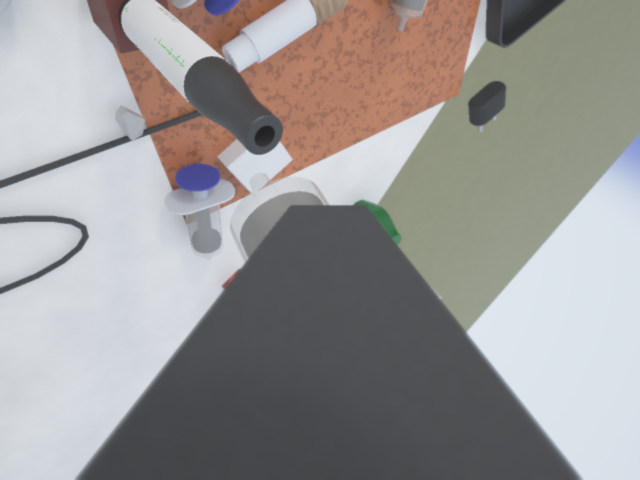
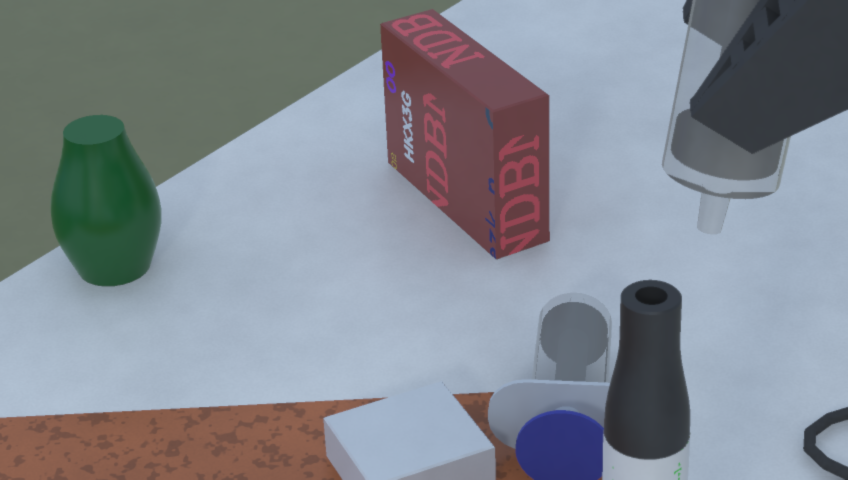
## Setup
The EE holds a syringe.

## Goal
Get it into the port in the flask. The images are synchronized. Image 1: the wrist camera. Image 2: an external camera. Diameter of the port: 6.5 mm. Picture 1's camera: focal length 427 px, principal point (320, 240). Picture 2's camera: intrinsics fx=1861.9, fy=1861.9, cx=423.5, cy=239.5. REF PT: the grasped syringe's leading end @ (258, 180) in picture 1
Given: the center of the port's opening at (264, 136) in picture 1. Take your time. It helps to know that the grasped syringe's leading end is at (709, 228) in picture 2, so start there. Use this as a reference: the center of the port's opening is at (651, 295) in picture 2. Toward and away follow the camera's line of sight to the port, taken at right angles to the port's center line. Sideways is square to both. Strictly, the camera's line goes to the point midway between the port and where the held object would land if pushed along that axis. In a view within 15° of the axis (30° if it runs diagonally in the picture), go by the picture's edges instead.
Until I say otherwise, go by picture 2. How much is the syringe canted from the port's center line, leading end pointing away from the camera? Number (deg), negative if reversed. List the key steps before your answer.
Leading end at (709, 228)
10 mm back along its center line: (718, 182)
If it were straight, that would be at (711, 184)
The difference has a component of 3.1 px away from the camera
At about 2.68 px/mm, that's 3.1 / 2.68 = 1.2 mm
Its back end leans asin(1.2 / 10) = 7° that way, so its leading end points toward the camera
Answer: -7
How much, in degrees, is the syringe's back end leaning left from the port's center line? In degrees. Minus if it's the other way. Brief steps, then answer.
Leading end at (709, 228)
10 mm back along its center line: (718, 182)
If it were straight, that would be at (711, 184)
The difference has a component of 7.4 px right
At about 5.28 px/mm, that's 7.4 / 5.28 = 1.4 mm
Its back end leans asin(1.4 / 10) = 8° that way, so its leading end points left
Answer: -8
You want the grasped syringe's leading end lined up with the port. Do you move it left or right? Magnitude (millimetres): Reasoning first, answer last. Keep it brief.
Leading end at (709, 228), port at (651, 295)
Gap along the axis ≈ 15.6 mm
Pushed straight in, it lands at (705, 295)
Its miss has a component of 54.2 px right
Scale that way ≈ 5.07 px/mm
Offset = 54.2 / 5.07 = 10.7 mm
Answer: left, 10.7 mm
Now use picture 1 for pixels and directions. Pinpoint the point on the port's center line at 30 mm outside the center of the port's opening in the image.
(328, 196)
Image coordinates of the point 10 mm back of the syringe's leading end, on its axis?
(273, 208)
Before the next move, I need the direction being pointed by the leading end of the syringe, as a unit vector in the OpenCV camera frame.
[-0.44, -0.73, 0.52]
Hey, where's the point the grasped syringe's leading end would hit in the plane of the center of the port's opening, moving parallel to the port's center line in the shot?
(229, 148)
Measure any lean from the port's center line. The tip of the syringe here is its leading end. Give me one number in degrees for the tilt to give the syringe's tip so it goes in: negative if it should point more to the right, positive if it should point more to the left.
+10°
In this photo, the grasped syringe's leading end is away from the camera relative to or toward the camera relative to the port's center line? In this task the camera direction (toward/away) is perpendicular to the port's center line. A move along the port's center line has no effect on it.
toward
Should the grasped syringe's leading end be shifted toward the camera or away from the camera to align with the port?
away
